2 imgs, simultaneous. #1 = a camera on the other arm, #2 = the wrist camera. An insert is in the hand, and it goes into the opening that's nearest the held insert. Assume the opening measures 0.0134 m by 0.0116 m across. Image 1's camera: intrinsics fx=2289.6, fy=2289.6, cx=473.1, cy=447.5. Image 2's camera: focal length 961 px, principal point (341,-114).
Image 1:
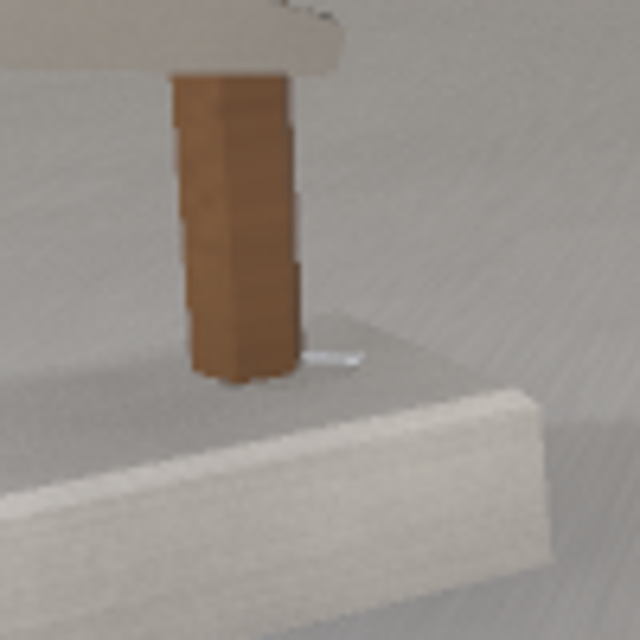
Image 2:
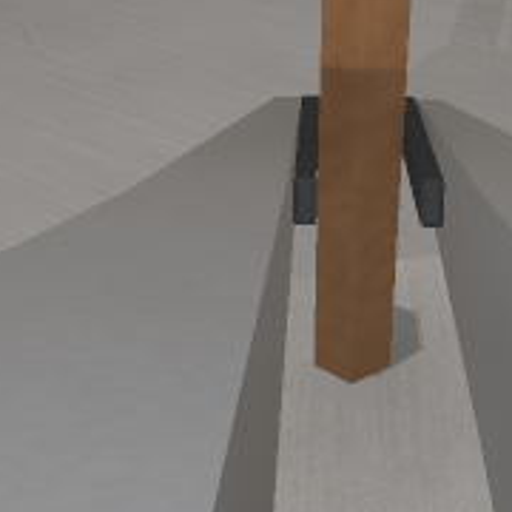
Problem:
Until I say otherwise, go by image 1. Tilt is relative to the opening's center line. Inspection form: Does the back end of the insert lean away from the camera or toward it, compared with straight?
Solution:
The back end leans 9° toward the camera.
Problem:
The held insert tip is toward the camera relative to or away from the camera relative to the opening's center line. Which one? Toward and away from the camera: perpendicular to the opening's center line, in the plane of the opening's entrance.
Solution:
Away
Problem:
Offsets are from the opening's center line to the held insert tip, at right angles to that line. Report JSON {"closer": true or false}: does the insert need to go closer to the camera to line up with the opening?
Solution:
{"closer": true}
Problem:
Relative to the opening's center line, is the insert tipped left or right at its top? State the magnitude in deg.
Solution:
Right, 3 degrees
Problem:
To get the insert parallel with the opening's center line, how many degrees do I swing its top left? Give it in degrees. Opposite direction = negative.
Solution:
3
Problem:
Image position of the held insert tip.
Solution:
(248,361)
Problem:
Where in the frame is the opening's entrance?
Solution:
(292,370)
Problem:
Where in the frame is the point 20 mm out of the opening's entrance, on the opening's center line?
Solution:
(268,164)
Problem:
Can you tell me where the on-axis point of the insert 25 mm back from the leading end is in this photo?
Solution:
(233,110)
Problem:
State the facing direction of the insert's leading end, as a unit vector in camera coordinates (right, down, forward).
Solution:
[0.01, 0.91, 0.42]
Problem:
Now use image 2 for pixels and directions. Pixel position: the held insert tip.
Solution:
(351,348)
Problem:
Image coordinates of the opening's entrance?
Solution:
(374,332)
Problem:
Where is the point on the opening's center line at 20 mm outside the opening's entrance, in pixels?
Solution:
(354,213)
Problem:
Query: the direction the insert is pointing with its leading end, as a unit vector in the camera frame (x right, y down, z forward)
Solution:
[-0.03, 0.94, 0.34]
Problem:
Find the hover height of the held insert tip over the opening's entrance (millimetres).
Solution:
1.0 mm
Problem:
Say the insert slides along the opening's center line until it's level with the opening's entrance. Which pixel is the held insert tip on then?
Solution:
(352,354)
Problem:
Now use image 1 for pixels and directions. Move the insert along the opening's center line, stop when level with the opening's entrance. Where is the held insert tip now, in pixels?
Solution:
(249,371)
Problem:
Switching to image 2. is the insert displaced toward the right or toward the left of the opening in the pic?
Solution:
toward the left
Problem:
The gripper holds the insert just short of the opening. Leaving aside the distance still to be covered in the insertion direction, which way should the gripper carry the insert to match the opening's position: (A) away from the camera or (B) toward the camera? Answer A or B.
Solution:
A
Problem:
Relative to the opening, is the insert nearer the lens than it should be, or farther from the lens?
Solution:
Nearer
